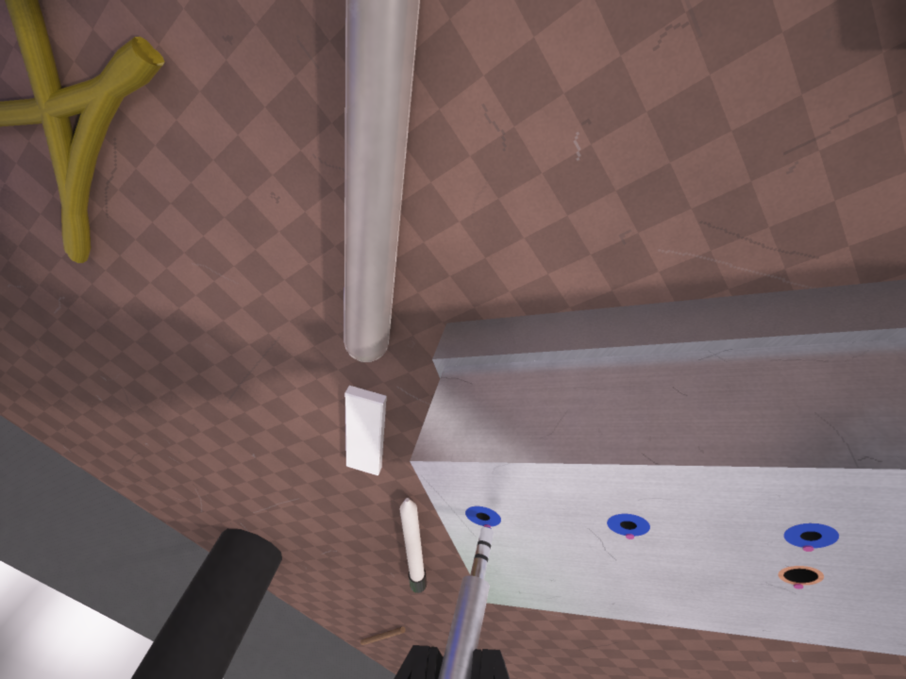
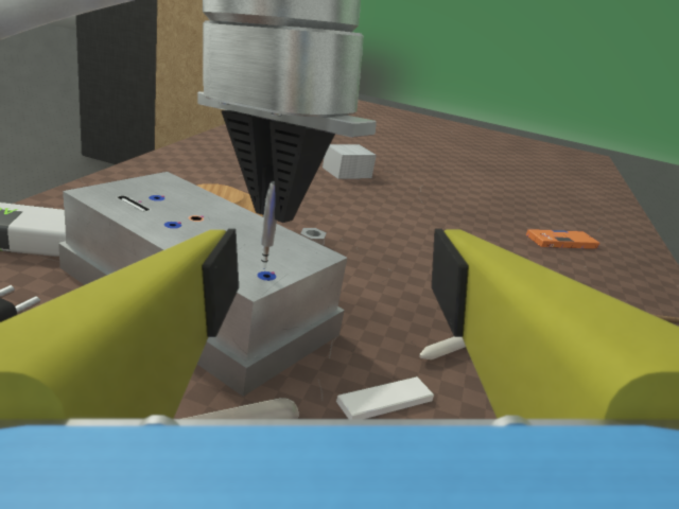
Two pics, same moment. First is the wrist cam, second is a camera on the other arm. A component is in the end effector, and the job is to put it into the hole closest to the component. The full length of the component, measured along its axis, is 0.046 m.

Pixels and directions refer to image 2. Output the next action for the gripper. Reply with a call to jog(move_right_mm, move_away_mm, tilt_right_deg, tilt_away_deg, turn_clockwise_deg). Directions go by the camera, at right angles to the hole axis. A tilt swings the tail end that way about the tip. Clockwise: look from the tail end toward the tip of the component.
jog(2.1, -0.9, -1, 1, 0)
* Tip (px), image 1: (487, 529)
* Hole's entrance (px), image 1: (483, 516)
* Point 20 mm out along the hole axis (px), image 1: (467, 592)
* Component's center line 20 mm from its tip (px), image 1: (470, 608)
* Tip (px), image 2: (263, 268)
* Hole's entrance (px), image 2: (266, 275)
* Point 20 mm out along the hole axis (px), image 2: (271, 241)
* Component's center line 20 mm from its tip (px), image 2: (268, 233)
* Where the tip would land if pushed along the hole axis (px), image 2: (262, 274)
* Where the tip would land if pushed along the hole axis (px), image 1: (490, 515)
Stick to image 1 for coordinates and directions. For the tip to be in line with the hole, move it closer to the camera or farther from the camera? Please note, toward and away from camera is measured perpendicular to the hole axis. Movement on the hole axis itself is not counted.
Farther
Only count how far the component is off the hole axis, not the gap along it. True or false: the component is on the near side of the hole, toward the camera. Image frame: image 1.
True
